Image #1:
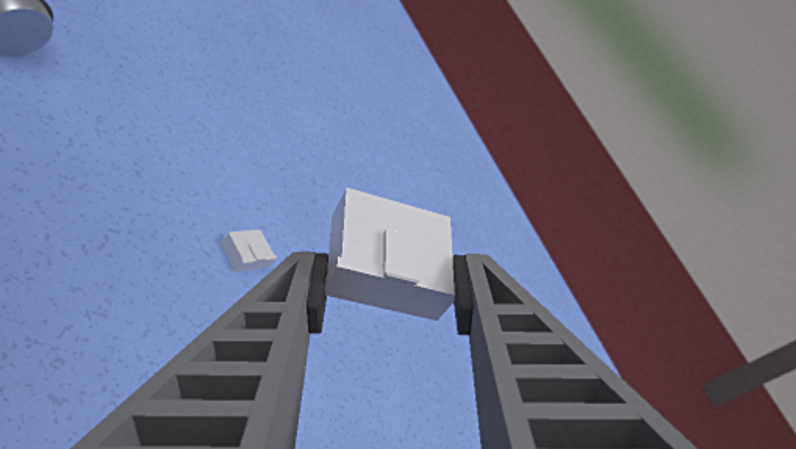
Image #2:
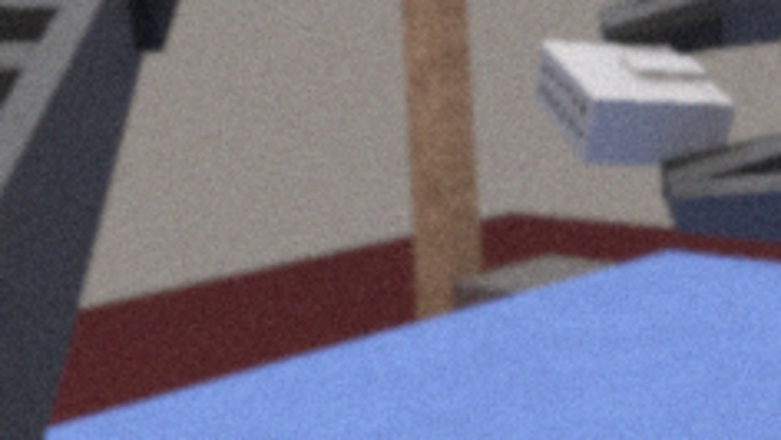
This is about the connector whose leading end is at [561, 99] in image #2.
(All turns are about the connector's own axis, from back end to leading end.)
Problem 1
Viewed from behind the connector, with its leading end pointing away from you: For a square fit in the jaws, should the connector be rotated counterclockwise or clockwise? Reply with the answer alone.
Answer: Counterclockwise

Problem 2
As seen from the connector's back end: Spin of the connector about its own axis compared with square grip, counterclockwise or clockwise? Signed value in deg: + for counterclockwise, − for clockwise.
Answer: -22

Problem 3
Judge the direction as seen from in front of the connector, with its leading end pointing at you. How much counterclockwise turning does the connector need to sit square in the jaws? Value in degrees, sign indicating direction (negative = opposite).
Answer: -22

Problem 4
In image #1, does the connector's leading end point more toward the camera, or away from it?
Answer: Away
